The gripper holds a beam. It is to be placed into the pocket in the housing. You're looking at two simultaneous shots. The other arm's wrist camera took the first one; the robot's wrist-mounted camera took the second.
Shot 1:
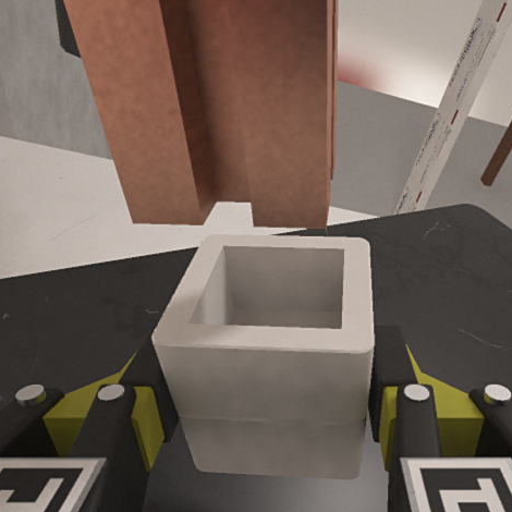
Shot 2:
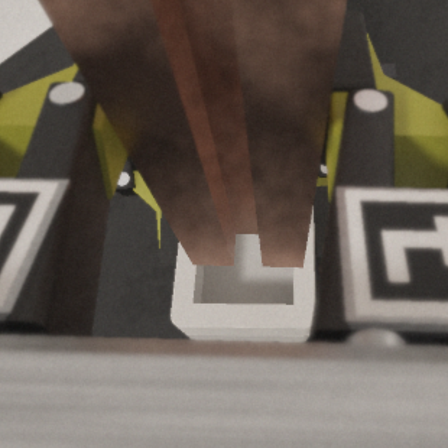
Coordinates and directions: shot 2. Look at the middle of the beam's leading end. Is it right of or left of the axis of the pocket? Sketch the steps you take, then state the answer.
Leading end at [251, 210], pocket at [246, 250]
Gap along the axis ≈ 24.4 mm
Pushed straight in, it lands at [254, 232]
Its miss has a component of 7.5 px right
Scale that way ≈ 3.14 px/mm
Offset = 7.5 / 3.14 = 2.4 mm
So: right
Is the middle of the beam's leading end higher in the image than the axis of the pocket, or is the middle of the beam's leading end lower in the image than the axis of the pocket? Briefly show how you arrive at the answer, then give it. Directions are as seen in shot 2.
Leading end at [251, 210], pocket at [246, 250]
Gap along the axis ≈ 24.4 mm
Pushed straight in, it lands at [254, 232]
Its miss has a component of 18.2 px up in the image
Scale that way ≈ 3.29 px/mm
Offset = 18.2 / 3.29 = 5.5 mm
So: higher
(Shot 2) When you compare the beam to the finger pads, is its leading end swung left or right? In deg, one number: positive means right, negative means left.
0
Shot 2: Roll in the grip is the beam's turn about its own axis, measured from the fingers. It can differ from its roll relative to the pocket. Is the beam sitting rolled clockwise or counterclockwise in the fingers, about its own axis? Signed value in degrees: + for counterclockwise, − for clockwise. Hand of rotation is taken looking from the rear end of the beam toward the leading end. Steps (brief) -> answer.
Across its leading end, its midline runs from [198, 209] to [303, 211]
Square in the fingers, that would run from [198, 209] to [303, 211]
So it's rolled about 0°
So: 0
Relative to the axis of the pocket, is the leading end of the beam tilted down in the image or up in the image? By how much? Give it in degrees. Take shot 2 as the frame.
0°
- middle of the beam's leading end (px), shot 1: [247, 186]
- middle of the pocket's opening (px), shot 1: [274, 282]
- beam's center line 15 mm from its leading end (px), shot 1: [236, 93]
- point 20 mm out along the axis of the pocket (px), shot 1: [267, 196]
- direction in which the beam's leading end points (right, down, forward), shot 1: [0.01, 0.76, 0.65]
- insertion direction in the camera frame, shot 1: [0.01, 0.76, 0.65]
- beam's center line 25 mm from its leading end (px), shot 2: [247, 181]
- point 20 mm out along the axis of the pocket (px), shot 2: [242, 234]
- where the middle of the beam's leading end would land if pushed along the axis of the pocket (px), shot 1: [260, 296]
